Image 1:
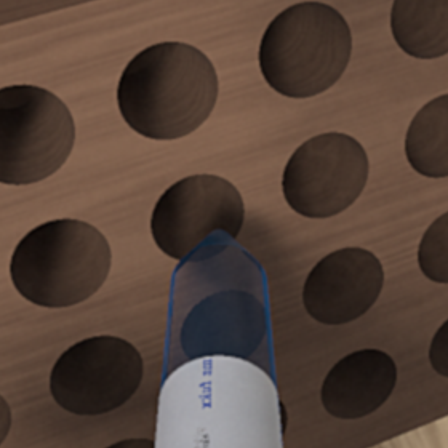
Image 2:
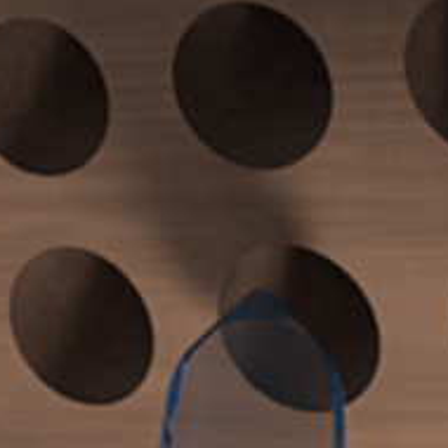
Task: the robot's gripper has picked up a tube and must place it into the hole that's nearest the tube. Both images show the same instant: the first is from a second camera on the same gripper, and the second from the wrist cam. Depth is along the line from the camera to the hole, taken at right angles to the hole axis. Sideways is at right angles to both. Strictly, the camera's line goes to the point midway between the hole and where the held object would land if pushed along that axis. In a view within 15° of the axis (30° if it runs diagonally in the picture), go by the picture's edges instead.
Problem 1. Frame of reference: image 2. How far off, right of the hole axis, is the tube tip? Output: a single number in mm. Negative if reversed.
-5.9
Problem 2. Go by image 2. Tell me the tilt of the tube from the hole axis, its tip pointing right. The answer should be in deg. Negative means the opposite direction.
-14.5
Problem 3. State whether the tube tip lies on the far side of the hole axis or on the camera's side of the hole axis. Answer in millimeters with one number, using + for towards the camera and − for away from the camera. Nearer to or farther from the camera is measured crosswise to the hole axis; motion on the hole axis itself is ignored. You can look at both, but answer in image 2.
2.4
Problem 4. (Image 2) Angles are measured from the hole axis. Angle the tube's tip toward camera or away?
toward
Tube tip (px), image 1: [218, 239]
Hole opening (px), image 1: [198, 218]
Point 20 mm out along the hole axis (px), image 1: [221, 257]
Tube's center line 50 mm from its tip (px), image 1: [218, 373]
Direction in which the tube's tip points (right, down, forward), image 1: [0.00, -0.39, 0.92]
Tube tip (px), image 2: [260, 307]
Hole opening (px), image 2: [297, 328]
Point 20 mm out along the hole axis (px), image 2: [250, 428]
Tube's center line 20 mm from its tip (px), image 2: [254, 405]
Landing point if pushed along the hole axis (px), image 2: [269, 291]
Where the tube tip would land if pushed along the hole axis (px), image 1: [214, 232]
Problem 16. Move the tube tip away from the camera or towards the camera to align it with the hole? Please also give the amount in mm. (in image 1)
Towards, 6.1 mm
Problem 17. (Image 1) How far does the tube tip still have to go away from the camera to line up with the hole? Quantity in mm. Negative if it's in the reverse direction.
-6.1
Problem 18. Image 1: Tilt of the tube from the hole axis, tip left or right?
Right
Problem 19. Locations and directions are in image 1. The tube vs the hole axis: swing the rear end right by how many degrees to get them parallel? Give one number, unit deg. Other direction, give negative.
16.4
